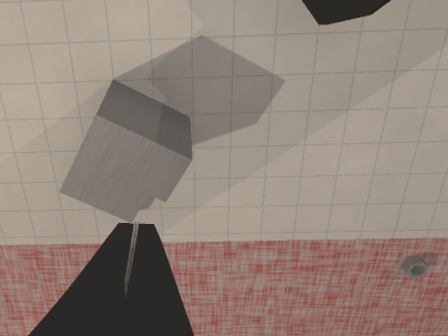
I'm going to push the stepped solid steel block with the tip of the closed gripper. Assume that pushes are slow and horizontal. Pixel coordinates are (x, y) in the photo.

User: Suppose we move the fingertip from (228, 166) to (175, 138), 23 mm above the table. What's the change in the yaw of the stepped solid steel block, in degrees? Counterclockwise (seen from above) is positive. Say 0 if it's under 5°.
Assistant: 19
